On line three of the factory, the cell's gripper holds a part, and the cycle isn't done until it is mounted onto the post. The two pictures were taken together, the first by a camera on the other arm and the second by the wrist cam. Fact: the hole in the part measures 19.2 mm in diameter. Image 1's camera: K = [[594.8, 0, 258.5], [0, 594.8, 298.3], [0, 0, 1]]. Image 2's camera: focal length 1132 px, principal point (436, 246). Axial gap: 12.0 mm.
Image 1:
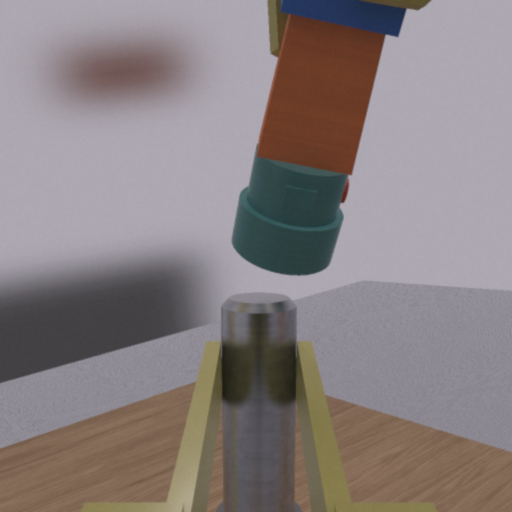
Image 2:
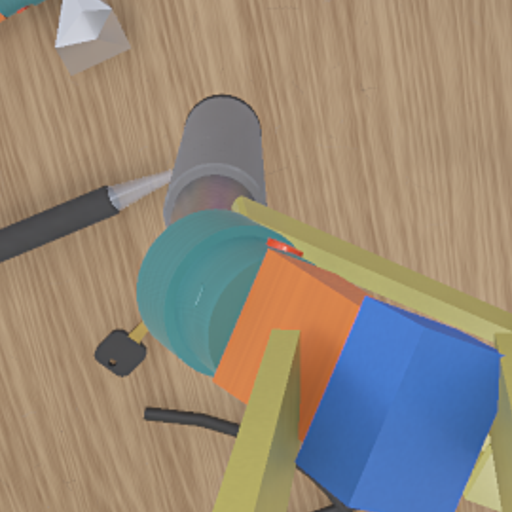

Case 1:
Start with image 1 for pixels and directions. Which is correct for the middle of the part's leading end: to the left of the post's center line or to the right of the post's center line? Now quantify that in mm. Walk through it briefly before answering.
Leading end at (281, 248), post at (258, 297)
Gap along the axis ≈ 12.0 mm
Pushed straight on, it lands at (281, 296)
Its miss has a component of 22.1 px to the right
Scale that way ≈ 4.0 px/mm
Offset = 22.1 / 4.0 = 5.5 mm
Answer: 5.5 mm right
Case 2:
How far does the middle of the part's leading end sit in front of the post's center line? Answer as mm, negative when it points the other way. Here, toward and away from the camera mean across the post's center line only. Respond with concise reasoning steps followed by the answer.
Image 1: leading end at (281, 248), post at (258, 297)
Image 2: leading end at (208, 282), post at (208, 293)
Let g be the gap along the axis, d the offset away from image 1's camera, and s the offset to the right in image 1
s ≈ 5.5 mm
In image 1 it looks 12.2 mm out along the axis: 0.98 g + 0.18 d = 12.2
In image 2 it looks -0.1 mm across the axis (right is positive): -0.93 d + 0.36 s = -0.1
Solving: g = 12.0 mm, d = 2.2 mm
Answer: -2.2
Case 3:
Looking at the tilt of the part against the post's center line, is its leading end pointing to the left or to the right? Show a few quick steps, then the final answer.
Leading end at (281, 248)
50 mm back along its center line: (332, 35)
If it were straight, that would be at (282, 33)
The difference has a component of 44.7 px to the right
At about 4.61 px/mm, that's 44.7 / 4.61 = 9.7 mm
Its tail end leans asin(9.7 / 50) = 11° that way, so its leading end points to the left
Answer: Left
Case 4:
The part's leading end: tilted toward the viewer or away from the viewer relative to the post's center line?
Away
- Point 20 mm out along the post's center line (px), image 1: (258, 216)
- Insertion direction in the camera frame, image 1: [0.00, 0.98, 0.18]
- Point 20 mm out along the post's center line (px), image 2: (205, 333)
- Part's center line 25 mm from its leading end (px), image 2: (278, 327)
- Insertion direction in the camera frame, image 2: [-0.16, -0.28, 0.95]
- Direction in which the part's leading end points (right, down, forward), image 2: [-0.57, -0.25, 0.78]
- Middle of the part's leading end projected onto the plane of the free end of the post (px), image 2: (210, 261)
